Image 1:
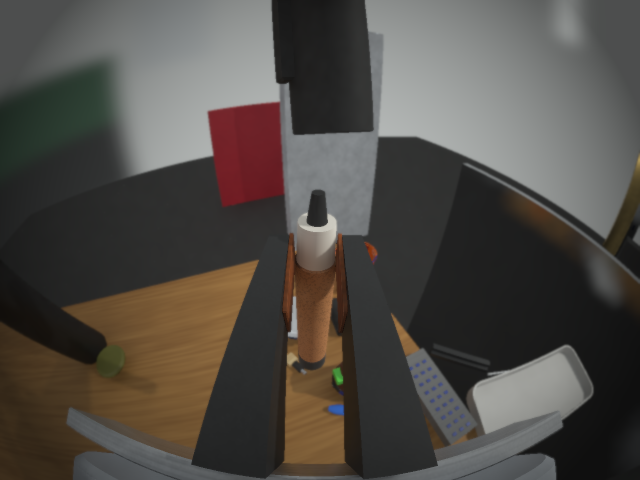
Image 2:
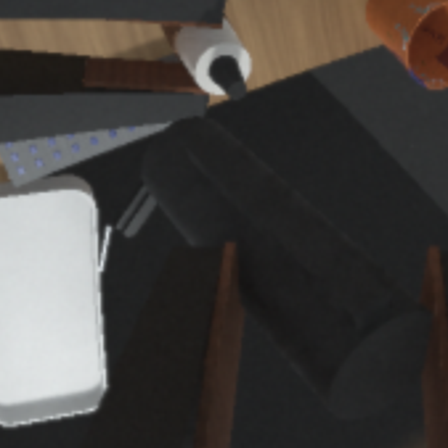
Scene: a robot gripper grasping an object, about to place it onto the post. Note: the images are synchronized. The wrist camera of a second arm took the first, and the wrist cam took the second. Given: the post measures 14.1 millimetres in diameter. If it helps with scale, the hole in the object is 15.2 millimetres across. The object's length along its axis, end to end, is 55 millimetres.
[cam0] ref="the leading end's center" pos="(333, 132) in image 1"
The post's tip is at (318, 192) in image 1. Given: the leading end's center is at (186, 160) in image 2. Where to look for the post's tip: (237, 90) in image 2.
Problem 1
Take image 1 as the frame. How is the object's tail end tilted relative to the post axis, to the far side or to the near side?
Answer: far side
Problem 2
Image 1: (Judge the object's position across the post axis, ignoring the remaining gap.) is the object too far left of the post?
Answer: no
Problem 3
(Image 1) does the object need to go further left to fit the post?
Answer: yes
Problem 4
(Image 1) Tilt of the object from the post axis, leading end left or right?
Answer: right
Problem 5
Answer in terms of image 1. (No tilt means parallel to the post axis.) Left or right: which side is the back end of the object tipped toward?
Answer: Left
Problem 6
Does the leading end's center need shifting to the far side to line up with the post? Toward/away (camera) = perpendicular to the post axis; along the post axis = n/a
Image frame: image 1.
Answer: yes
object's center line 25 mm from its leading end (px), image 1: (326, 23)
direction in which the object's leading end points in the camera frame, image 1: [0.06, 0.90, 0.44]
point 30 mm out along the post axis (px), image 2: (290, 171)
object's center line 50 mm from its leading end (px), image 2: (360, 340)
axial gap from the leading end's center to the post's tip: 0.0220 m
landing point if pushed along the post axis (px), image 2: (160, 101)
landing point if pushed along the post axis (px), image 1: (327, 220)
